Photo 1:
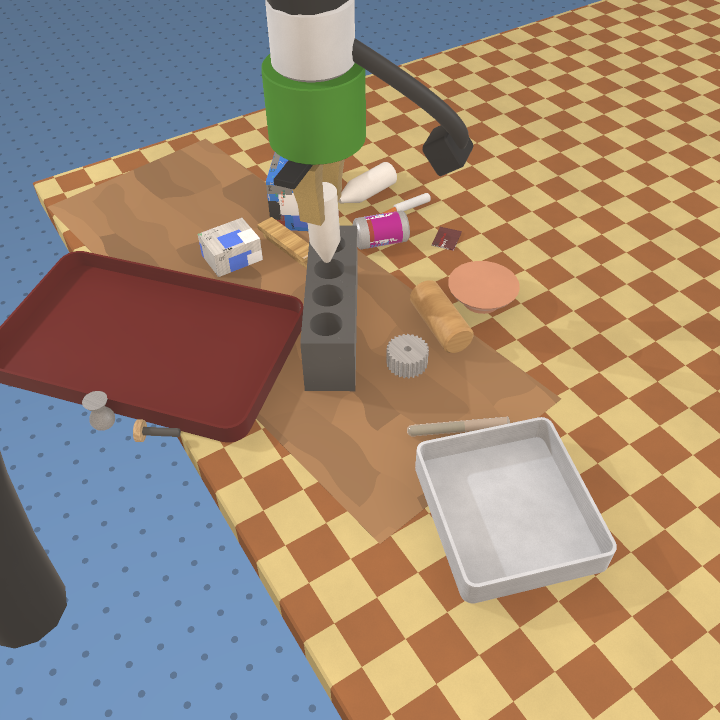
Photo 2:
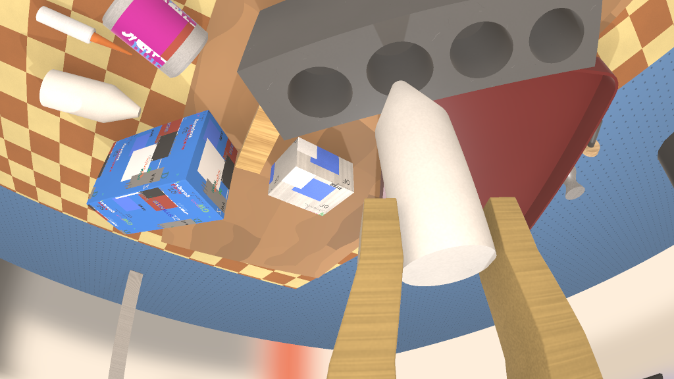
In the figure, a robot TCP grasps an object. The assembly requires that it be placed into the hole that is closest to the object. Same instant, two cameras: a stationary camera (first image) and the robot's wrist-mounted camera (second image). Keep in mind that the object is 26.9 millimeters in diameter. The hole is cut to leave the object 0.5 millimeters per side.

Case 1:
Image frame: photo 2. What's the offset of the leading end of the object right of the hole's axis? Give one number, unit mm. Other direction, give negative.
-1.8
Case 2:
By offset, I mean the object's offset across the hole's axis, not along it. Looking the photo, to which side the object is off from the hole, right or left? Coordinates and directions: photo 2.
Left
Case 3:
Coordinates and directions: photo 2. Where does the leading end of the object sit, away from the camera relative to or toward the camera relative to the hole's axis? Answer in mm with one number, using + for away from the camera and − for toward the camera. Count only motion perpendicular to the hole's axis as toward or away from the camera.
1.9
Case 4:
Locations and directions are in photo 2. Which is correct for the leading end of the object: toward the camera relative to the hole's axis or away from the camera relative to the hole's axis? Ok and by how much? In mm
away, 1.9 mm
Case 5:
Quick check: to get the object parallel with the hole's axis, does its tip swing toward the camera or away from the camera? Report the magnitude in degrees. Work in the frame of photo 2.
away, 2°
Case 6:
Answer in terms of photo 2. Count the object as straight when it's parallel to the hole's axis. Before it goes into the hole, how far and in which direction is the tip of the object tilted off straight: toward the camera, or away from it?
2° toward the camera
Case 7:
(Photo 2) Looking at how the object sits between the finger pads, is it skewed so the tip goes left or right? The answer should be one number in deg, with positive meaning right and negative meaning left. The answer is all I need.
-3
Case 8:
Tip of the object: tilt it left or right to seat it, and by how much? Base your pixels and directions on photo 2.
Right by 3°
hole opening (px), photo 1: [329, 268]
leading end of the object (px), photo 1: [326, 260]
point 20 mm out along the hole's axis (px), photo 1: [328, 251]
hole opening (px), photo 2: [400, 70]
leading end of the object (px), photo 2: [399, 87]
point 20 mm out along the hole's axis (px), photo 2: [408, 101]
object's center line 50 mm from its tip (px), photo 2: [429, 190]
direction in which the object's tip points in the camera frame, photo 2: [-0.06, -0.81, 0.58]
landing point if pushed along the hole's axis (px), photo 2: [397, 75]
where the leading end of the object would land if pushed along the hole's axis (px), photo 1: [327, 267]
